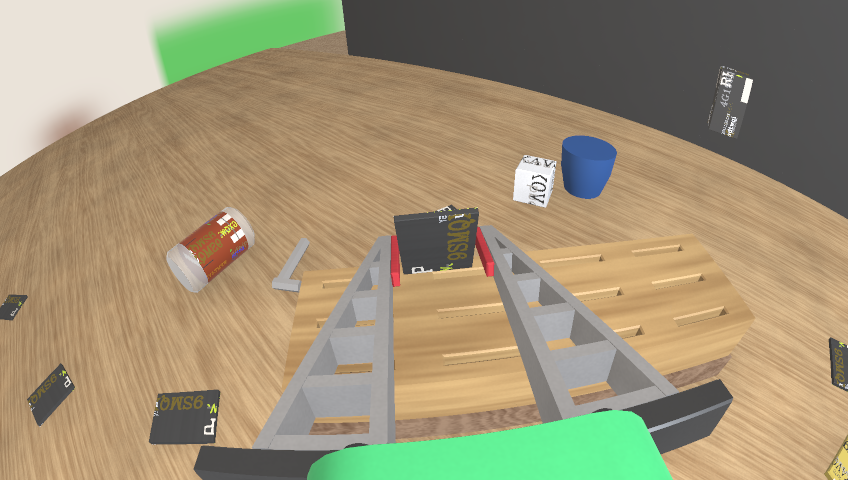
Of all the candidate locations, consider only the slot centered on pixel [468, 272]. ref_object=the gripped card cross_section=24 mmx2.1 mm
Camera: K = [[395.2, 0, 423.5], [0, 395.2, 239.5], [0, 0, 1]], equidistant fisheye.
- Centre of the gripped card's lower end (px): (437, 268)
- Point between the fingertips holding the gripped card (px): (435, 237)
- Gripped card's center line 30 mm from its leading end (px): (436, 218)
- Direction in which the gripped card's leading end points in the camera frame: [0.04, 0.54, 0.84]
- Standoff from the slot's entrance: 2.0 mm
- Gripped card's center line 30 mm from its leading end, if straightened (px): (434, 196)
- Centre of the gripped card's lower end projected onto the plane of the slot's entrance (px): (437, 272)
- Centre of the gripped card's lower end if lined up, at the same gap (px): (468, 268)
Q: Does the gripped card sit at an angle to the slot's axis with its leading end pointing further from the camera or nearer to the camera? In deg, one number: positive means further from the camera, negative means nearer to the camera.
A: 18
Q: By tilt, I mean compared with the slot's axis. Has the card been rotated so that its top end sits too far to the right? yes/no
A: yes
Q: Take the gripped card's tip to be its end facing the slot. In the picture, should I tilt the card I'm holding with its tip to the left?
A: No
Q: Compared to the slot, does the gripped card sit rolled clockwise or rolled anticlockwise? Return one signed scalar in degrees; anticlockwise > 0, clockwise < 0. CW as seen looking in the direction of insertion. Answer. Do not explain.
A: 0
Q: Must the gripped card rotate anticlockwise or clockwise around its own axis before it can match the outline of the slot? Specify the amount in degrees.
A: 0°
